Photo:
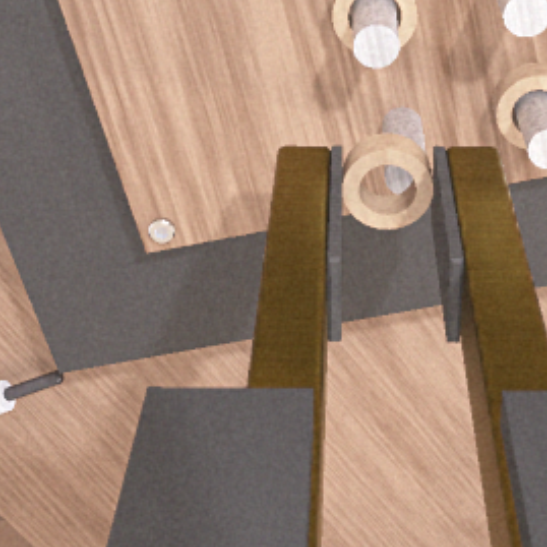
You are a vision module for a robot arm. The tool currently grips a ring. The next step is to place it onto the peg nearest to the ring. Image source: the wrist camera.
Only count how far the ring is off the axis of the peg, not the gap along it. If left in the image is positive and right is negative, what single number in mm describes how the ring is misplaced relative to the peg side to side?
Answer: +3.8 mm

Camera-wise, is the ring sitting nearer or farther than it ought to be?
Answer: nearer

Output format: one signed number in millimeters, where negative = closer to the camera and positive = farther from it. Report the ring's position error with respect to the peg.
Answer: -3.0
